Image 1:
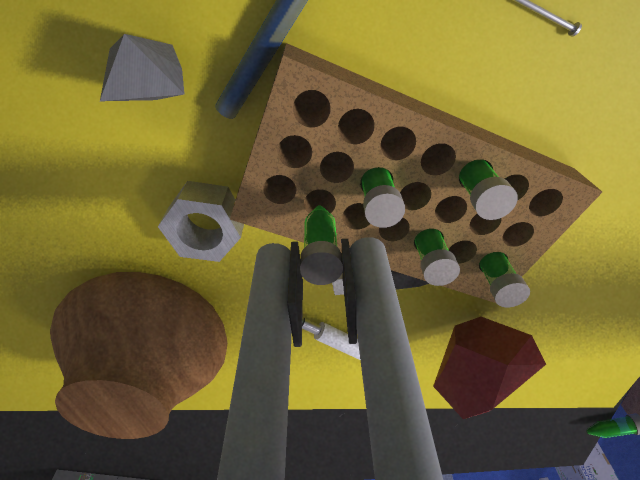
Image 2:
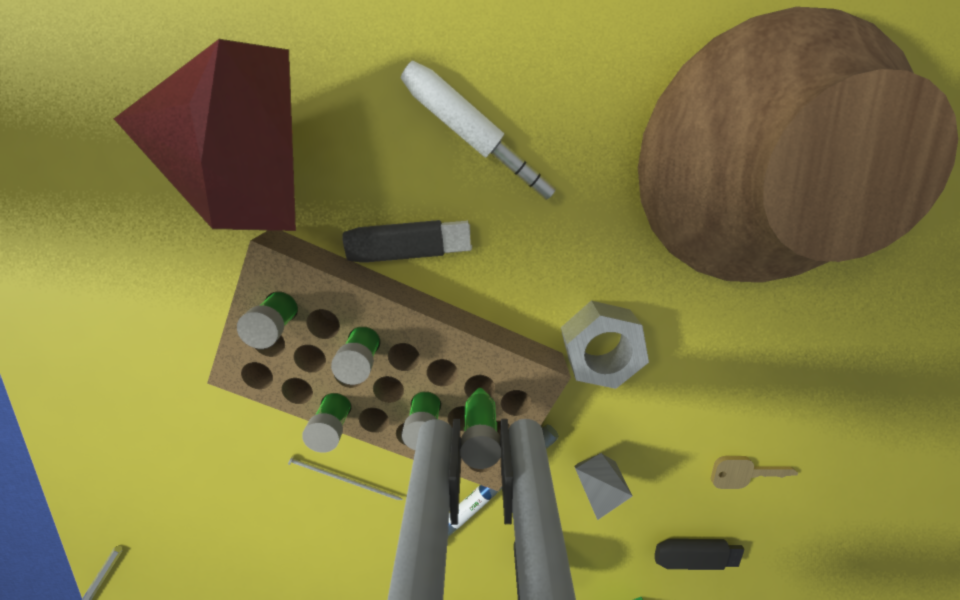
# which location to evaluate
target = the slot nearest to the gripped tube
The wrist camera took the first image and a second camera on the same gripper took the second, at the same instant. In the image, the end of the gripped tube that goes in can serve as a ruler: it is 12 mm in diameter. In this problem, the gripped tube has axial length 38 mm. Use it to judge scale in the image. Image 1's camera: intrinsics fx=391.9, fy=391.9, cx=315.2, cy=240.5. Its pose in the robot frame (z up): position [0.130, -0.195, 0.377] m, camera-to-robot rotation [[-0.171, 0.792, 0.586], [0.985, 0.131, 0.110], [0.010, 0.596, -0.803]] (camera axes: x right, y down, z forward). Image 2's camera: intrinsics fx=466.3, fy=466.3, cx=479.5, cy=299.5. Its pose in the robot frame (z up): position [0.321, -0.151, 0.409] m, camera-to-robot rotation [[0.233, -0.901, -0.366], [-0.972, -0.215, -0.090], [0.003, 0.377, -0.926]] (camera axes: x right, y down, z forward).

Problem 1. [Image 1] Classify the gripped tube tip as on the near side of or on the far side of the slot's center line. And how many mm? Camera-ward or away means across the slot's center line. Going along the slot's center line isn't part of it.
far side, 0.5 mm
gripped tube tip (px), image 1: (319, 208)
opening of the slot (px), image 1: (319, 203)
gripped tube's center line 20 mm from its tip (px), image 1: (320, 236)
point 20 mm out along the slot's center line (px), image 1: (320, 231)
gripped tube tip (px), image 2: (480, 391)
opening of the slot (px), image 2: (479, 388)
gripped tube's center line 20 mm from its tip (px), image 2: (480, 420)
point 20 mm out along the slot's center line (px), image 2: (479, 416)
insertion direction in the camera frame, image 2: [0.00, -0.38, 0.93]
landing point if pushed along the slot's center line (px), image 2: (480, 387)
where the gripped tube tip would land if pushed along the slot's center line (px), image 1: (319, 204)
